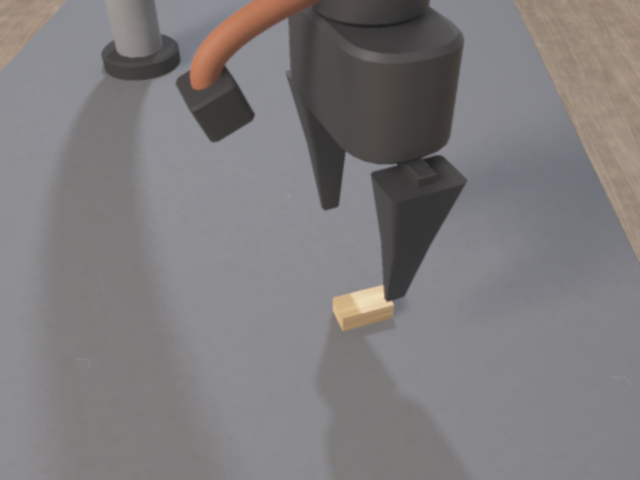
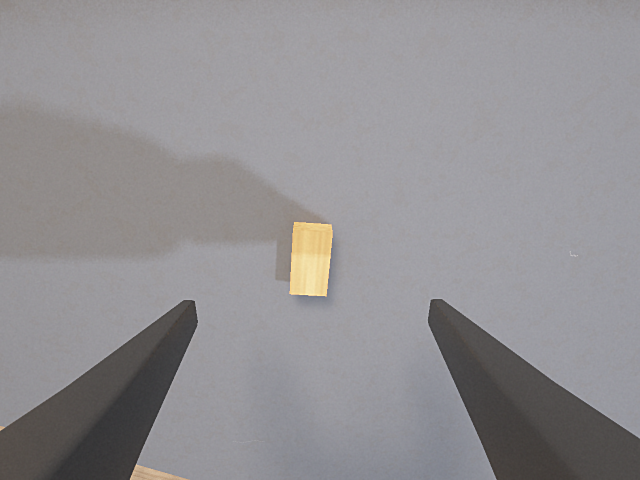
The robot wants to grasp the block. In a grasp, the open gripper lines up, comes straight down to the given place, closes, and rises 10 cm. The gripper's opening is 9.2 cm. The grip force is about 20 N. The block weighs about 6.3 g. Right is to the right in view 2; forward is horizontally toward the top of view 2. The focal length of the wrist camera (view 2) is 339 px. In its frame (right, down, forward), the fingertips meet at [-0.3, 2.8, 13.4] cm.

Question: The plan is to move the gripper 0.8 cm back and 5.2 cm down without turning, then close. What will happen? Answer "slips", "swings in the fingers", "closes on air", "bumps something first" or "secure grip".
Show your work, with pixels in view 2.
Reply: Open fingertips: [228, 270] and [396, 269]
Their height above the table: 1.1 cm
Way in: clear.
The fingers overlap it by 0.3 cm from their tips.
Width at the pads: 2.0 cm
Once gripped, the pads press on it head-on.
Weight: about 6.3 g
Center of mass: [310, 259], 0.5 cm horizontally from the middle of where it's gripped
The pads can hold that.
Answer: secure grip
